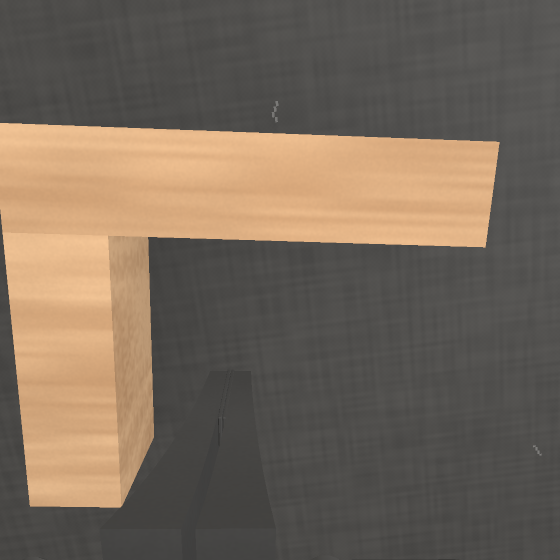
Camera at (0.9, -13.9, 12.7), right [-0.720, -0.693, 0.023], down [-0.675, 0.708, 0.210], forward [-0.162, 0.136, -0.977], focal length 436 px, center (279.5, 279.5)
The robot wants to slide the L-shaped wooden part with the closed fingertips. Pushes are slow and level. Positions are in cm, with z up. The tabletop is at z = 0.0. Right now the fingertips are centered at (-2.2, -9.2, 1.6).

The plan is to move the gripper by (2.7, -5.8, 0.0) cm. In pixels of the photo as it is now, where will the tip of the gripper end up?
(309, 166)

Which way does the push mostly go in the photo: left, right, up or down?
up

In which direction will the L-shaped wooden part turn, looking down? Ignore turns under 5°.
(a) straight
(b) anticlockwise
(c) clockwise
b

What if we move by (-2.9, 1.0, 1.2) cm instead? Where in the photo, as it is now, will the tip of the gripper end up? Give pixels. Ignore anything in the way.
(283, 510)

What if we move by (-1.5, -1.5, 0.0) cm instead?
(308, 392)

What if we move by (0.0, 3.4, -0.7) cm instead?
(156, 457)

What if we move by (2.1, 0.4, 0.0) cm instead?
(164, 354)

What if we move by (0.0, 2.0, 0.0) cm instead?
(182, 440)

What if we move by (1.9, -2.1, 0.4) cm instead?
(229, 298)
